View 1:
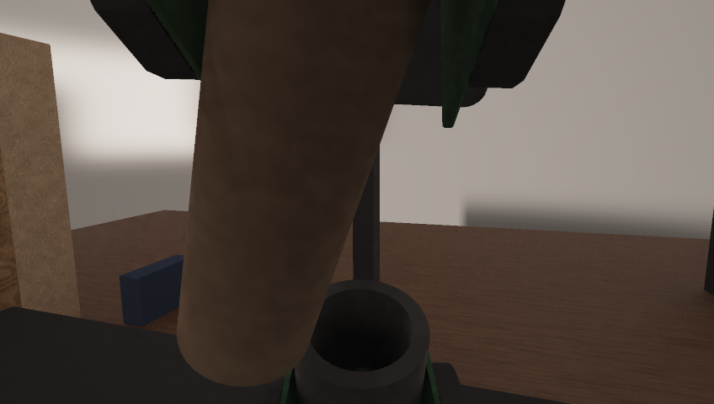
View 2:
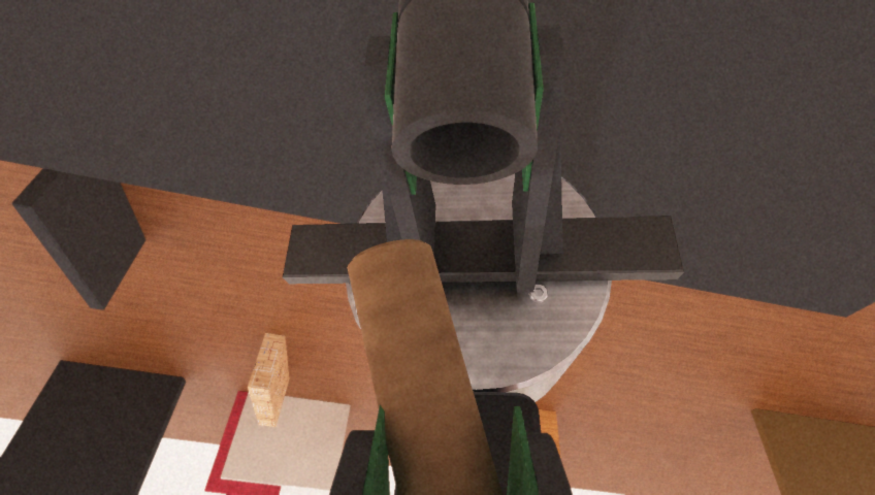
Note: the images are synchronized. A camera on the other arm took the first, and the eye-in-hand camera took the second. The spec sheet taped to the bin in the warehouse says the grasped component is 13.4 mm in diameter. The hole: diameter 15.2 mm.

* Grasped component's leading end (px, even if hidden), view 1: [246, 330]
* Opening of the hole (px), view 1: [360, 325]
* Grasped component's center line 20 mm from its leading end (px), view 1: [284, 164]
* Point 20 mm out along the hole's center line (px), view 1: [362, 206]
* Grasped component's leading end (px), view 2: [389, 255]
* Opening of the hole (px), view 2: [464, 153]
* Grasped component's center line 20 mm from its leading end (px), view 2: [422, 384]
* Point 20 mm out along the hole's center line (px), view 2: [465, 295]
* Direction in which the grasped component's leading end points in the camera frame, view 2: [-0.27, -0.91, 0.32]
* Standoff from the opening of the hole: 11.2 mm
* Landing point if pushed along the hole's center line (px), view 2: [392, 189]
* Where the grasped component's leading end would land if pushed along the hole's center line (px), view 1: [258, 396]
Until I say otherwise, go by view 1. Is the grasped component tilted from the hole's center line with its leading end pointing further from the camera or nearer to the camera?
Further
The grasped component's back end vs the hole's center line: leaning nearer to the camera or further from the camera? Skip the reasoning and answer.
Nearer
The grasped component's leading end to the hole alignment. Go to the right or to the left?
Right
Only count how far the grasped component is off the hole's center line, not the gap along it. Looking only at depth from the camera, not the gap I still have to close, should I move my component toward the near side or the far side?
Toward the far side.
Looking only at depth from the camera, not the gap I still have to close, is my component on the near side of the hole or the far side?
It's on the near side.
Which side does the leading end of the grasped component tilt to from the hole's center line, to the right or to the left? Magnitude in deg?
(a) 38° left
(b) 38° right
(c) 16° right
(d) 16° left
d
